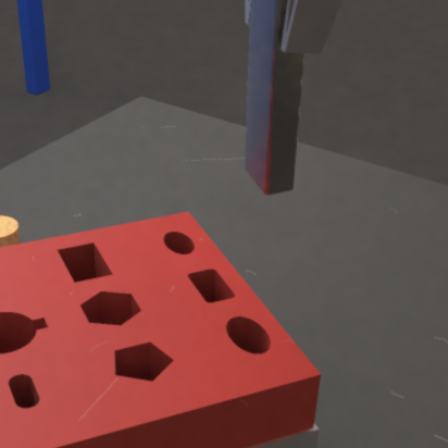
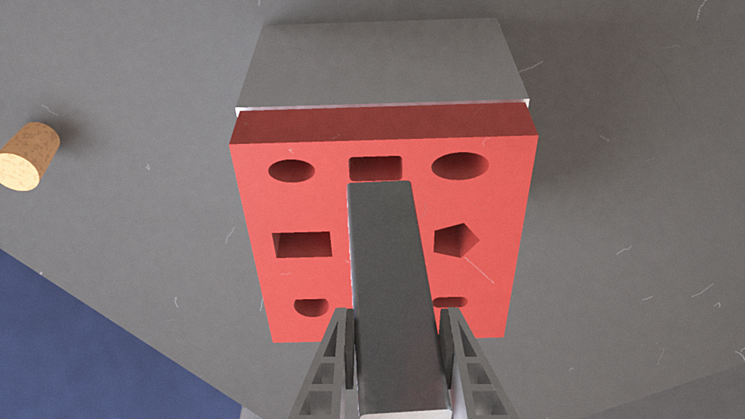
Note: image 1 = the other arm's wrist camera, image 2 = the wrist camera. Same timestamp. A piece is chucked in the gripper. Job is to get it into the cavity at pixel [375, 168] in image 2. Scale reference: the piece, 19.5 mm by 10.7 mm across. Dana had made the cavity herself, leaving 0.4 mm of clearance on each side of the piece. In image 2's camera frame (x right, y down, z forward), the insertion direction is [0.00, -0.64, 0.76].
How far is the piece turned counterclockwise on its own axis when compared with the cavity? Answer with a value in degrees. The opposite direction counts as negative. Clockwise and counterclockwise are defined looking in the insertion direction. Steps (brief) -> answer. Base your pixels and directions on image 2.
Across its tip, its midline runs from (346, 196) to (410, 193)
Matched to the cavity, that would run from (346, 197) to (410, 192)
So it's rolled about 2° clockwise
So: -2
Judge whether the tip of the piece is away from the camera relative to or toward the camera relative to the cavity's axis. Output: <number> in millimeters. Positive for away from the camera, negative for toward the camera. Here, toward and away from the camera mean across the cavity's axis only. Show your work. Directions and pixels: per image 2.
Image 2: tip at (378, 194), cavity at (375, 168)
Image 1: tip at (268, 178), cavity at (210, 285)
Let g be the gap along the axis, d the offset away from image 2's camera, and s the offset to the right in image 2
s ≈ 0.9 mm
In image 2 it looks 7.9 mm out along the axis: 0.59 g + 0.81 d = 7.9
In image 1 it looks 37.6 mm out along the axis: 0.82 g - 0.23 d - 0.52 s = 37.6
Solving: g = 40.8 mm, d = -20.0 mm
So: -20.0
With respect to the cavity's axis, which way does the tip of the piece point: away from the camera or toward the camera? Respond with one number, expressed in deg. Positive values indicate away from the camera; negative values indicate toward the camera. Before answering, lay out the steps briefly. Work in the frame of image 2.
If it were straight, the piece would be seen about 39° from end-on
It's seen about 42° from end-on
Its back end leans 42 - 39 = 3° away from the camera, so its tip points toward the camera
So: -3
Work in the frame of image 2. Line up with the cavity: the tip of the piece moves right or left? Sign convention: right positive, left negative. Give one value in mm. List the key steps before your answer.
Tip at (378, 194), cavity at (375, 168)
Gap along the axis ≈ 40.6 mm
Pushed straight in, it lands at (377, 123)
Its miss has a component of 2.5 px right
Scale that way ≈ 2.73 px/mm
Offset = 2.5 / 2.73 = 0.9 mm
So: -0.9
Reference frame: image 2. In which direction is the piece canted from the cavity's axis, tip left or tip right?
Left
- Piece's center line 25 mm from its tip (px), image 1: (272, 111)
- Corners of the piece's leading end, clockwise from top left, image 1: (243, 167), (270, 161), (294, 189), (266, 195)
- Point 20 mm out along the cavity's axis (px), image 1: (212, 238)
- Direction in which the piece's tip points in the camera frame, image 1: [-0.01, 0.75, 0.66]
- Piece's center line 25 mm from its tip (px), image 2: (385, 255)
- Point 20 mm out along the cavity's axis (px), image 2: (376, 202)
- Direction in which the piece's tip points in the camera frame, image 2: [-0.07, -0.68, 0.73]
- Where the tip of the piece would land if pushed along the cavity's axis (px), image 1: (261, 276)
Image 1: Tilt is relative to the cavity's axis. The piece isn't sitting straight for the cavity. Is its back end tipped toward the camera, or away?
Toward
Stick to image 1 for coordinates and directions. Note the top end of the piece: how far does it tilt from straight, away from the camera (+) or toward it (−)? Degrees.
-4°
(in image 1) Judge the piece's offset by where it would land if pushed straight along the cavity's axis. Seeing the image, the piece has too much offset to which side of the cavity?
The right
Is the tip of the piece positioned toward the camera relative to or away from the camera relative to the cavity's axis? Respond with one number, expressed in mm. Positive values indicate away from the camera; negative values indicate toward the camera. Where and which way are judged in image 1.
7.9
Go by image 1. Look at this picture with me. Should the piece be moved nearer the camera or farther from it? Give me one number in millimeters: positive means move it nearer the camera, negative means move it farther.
+7.9 mm
